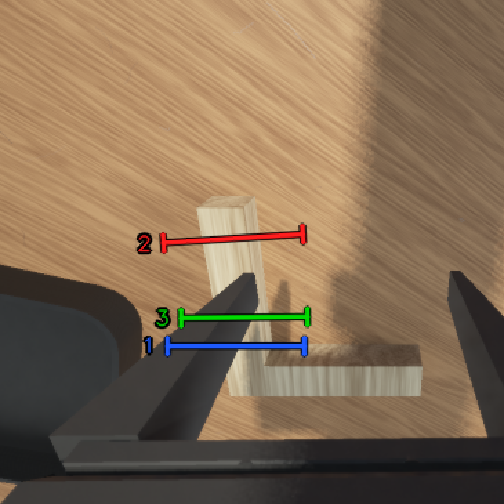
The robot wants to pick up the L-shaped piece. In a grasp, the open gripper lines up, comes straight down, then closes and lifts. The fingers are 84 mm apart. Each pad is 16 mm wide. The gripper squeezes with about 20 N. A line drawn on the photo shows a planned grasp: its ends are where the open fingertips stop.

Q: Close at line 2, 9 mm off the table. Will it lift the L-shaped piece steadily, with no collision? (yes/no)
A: yes
